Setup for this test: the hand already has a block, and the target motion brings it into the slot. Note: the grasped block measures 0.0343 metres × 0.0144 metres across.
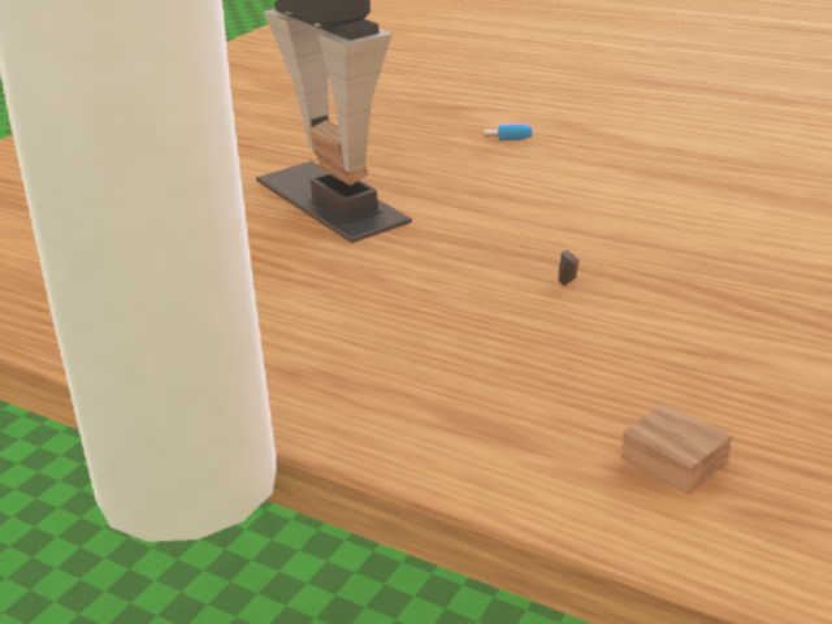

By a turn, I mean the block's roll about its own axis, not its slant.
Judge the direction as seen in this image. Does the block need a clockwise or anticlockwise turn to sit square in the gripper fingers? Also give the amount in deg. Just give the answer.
Clockwise, 1 degree
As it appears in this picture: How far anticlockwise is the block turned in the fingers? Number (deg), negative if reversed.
1
